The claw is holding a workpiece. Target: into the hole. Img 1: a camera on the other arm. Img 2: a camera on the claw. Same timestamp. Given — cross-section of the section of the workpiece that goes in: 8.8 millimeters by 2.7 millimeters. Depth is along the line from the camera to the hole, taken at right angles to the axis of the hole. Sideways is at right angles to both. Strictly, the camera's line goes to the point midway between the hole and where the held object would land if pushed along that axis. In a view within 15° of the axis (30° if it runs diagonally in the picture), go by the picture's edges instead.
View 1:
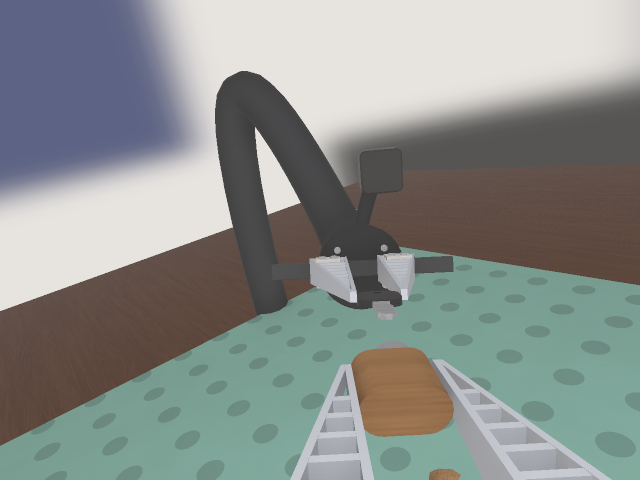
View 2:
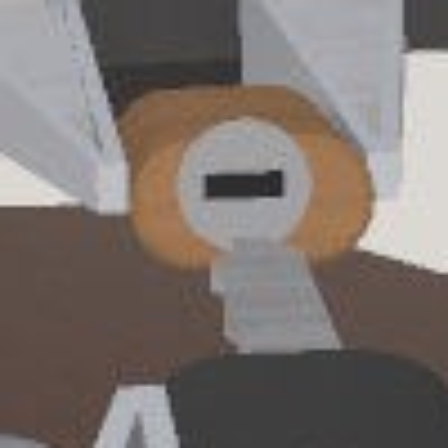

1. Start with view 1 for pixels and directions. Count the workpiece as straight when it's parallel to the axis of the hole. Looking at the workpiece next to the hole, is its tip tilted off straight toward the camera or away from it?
Its tip is tilted off toward the camera.
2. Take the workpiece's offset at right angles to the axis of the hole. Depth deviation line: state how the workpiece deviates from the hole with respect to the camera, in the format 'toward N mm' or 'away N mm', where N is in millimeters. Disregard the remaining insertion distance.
toward 1 mm
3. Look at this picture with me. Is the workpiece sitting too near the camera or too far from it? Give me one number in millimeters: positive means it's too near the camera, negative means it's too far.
+1 mm
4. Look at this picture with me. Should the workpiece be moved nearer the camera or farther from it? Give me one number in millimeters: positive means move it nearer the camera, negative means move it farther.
-1 mm
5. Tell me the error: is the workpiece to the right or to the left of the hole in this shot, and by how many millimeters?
To the right, 5 millimeters
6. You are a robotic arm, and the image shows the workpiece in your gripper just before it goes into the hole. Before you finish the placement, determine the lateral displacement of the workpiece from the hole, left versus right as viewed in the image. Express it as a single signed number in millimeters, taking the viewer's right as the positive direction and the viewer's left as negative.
+5 mm
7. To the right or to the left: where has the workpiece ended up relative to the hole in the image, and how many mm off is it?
To the right, 5 mm
